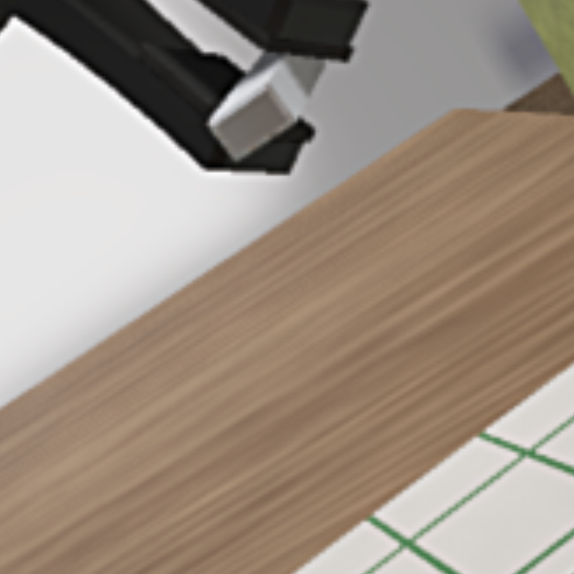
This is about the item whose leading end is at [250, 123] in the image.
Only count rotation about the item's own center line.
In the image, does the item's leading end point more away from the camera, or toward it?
toward
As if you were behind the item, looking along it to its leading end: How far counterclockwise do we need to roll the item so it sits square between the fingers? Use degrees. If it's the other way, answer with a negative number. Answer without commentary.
-31
